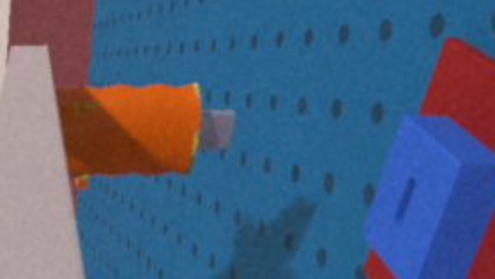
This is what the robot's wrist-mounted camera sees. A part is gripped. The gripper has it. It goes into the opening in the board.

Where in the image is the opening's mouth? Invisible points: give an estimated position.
[404, 202]

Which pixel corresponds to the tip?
[231, 129]

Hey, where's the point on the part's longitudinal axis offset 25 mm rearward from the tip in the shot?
[70, 132]

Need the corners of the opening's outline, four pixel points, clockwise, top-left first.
[409, 175], [416, 181], [399, 229], [392, 221]

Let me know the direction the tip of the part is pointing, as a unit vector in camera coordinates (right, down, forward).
[1.00, -0.02, 0.10]

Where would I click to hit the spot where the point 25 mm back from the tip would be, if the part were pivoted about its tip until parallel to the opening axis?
[72, 116]

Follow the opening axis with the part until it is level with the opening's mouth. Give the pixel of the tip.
[356, 139]

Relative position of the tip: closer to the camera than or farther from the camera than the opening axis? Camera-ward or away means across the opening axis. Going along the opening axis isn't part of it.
Farther

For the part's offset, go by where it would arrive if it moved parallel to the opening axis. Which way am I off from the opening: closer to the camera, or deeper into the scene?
Deeper into the scene.

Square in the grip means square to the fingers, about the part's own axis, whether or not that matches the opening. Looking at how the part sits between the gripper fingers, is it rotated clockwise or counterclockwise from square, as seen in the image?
Clockwise

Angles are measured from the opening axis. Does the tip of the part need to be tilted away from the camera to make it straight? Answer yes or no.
yes

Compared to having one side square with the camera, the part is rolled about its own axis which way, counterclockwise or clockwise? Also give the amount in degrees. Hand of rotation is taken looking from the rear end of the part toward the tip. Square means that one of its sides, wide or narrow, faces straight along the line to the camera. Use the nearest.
Clockwise, 35°

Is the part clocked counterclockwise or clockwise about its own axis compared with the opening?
Clockwise
